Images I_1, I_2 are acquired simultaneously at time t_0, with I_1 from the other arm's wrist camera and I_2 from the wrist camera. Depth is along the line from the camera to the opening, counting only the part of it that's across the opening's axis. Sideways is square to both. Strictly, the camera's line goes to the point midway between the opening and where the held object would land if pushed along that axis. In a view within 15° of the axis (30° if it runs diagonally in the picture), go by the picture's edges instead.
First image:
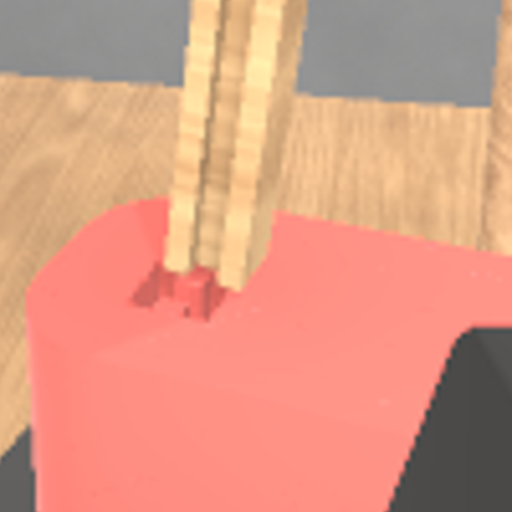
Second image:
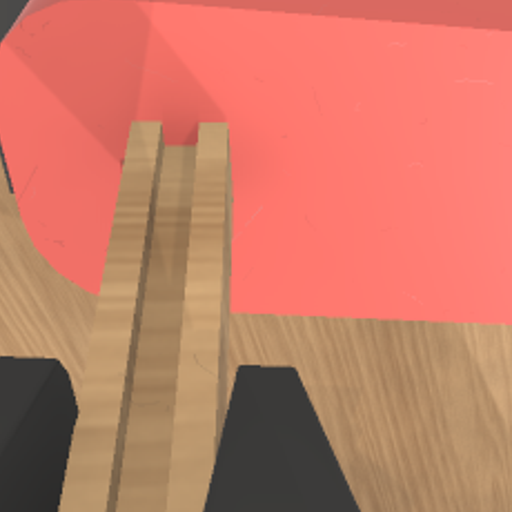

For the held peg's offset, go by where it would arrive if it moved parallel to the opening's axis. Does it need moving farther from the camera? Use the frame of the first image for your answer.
No.
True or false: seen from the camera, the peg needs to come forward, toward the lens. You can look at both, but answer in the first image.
True
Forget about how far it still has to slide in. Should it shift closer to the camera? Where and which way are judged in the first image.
Yes
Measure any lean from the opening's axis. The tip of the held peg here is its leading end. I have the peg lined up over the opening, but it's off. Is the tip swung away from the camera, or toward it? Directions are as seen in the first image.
Away from the camera.
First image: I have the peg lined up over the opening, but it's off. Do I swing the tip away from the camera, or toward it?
Toward the camera.
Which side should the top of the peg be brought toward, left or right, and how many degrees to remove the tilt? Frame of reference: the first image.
Left, 5°
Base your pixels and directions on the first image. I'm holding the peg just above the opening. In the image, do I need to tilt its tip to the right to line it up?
Yes
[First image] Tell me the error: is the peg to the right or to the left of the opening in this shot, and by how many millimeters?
To the right, 3.3 millimeters
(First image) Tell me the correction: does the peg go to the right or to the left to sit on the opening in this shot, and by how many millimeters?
To the left, 3.3 millimeters
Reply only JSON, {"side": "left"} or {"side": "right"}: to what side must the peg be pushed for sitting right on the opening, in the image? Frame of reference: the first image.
{"side": "left"}
